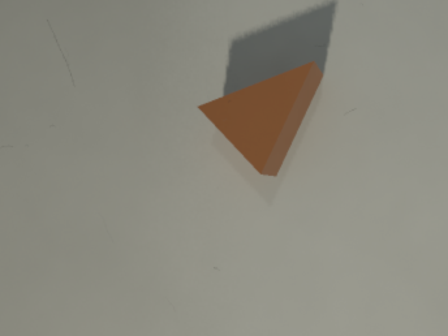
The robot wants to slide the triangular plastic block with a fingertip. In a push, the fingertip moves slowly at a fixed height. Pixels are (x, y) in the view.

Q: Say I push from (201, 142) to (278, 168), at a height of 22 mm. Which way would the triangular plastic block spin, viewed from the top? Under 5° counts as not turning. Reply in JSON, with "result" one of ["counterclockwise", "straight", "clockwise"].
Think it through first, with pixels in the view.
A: In the view, it goes mostly right.
The center of mass is at (265, 118). Projected to the push's height, it's at (260, 115).
The push's line passes below the center of mass.
Pushing right, below the center of mass, turns it counterclockwise.
Answer: {"result": "counterclockwise"}
